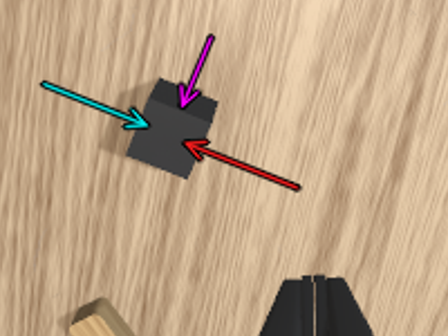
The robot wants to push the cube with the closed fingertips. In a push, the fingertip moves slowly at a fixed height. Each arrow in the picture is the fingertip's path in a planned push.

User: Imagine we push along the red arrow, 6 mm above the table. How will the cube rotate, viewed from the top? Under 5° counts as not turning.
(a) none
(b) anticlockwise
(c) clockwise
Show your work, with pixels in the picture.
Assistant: The push goes from (297, 187) to (186, 143).
In the picture, it goes mostly left.
The center of mass is at (173, 127). Projected to the push's height, it's at (176, 120).
The push's line passes below the center of mass.
Pushing left, below the center of mass, turns it clockwise.
Answer: c
